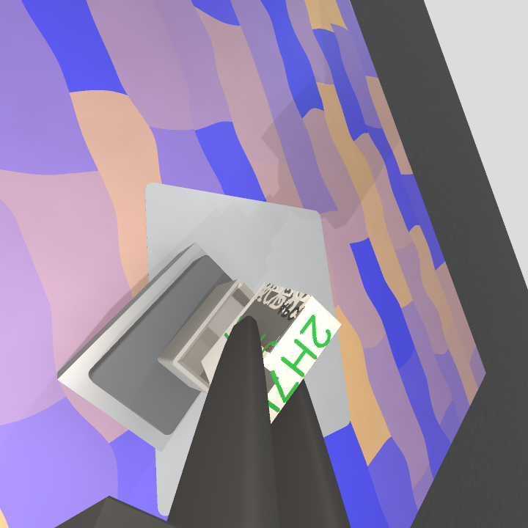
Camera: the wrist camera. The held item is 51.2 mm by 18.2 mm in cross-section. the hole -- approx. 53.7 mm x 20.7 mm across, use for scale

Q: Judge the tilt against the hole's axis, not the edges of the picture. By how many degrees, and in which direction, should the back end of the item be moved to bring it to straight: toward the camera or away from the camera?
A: 14°, away from the camera
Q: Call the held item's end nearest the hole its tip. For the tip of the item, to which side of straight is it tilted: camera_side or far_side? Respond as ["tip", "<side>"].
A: ["tip", "far_side"]
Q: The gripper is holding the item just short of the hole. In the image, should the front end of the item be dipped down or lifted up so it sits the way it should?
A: down
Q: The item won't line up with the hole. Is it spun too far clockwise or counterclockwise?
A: It's spun 5° too far counterclockwise.
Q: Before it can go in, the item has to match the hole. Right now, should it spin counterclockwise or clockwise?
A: clockwise
